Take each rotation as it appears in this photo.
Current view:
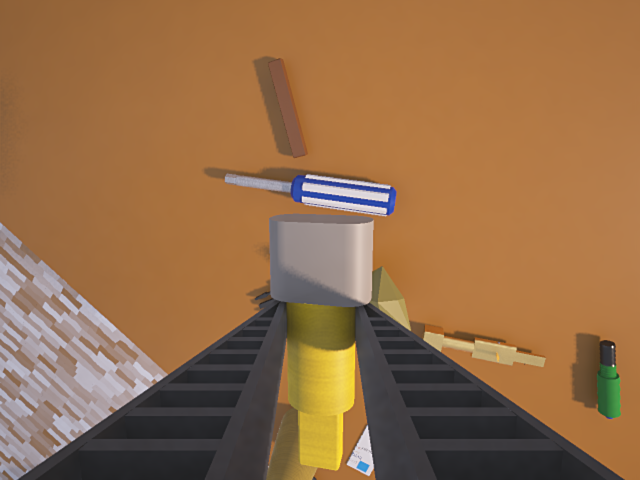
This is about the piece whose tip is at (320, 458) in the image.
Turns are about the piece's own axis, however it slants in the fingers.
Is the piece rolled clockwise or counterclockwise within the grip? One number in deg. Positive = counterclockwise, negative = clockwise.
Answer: -13

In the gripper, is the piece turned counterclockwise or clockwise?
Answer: clockwise
